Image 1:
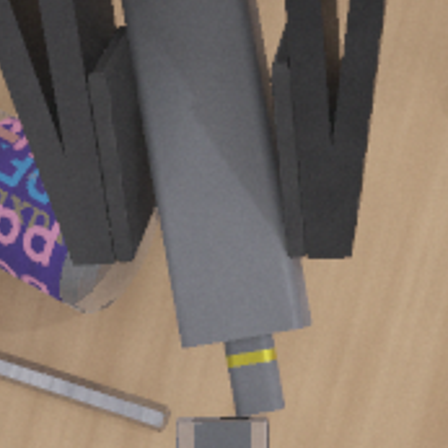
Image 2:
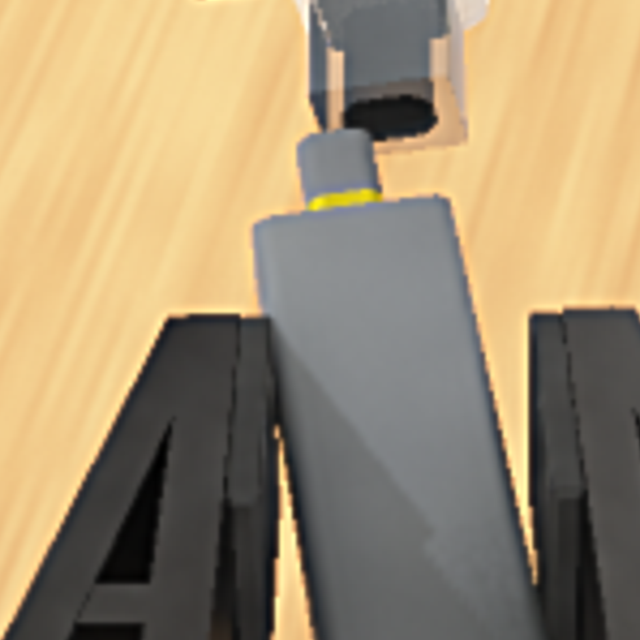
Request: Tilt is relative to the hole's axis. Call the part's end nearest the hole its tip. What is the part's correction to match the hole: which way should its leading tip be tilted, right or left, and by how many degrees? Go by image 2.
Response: Right, 9 degrees
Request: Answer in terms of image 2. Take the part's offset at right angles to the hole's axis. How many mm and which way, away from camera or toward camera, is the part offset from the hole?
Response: 2.0 mm away from the camera.
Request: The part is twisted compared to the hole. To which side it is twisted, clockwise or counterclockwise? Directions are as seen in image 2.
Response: Clockwise
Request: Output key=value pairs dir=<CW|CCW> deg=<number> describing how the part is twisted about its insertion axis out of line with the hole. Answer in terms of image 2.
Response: dir=CW deg=11
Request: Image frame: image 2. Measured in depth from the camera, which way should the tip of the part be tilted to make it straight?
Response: Toward the camera
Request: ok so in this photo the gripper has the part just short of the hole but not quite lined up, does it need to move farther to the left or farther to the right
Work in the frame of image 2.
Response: farther to the right
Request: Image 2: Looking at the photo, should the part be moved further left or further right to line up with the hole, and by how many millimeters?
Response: Further right, 3.3 mm
